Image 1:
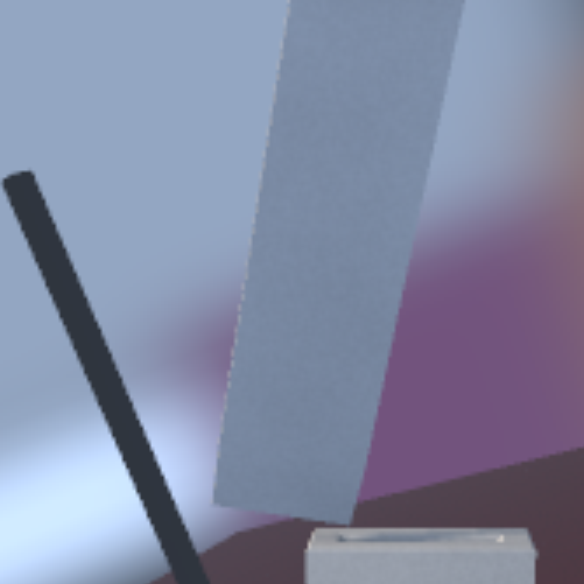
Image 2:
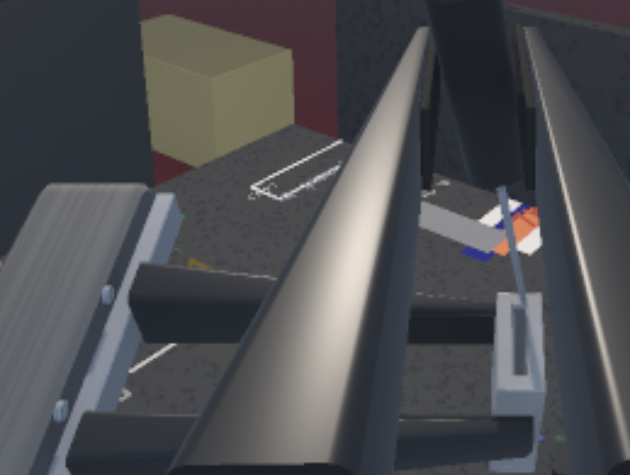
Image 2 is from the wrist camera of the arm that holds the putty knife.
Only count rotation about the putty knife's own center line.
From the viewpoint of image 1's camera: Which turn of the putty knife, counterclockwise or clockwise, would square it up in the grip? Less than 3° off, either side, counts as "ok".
clockwise
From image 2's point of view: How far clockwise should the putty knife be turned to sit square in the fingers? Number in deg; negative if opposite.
9
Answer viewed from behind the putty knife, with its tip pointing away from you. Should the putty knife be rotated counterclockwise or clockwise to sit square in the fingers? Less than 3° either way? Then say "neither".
clockwise
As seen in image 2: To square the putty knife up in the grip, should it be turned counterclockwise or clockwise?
clockwise
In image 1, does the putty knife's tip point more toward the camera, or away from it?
away
